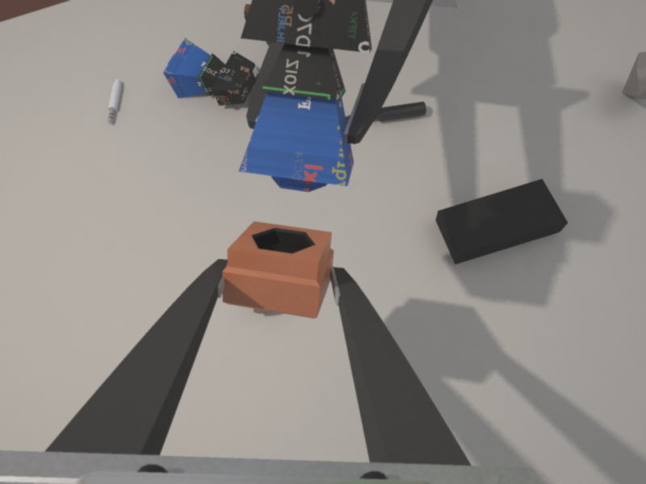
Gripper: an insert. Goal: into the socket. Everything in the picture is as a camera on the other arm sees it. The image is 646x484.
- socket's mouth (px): [283, 239]
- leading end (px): [298, 182]
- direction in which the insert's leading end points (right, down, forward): [-0.09, 0.89, 0.45]
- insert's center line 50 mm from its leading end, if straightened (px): [307, 40]
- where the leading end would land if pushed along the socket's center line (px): [295, 237]

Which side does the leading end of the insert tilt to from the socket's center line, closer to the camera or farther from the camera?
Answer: farther

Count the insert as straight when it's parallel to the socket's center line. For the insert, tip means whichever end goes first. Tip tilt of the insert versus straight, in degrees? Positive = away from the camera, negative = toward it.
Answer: +4°

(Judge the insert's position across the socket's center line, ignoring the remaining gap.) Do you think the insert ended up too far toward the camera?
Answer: No

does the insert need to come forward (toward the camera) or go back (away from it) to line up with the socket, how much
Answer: forward, 3.6 mm

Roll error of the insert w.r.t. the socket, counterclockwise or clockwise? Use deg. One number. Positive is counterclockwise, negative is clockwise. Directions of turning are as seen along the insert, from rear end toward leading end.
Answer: +3
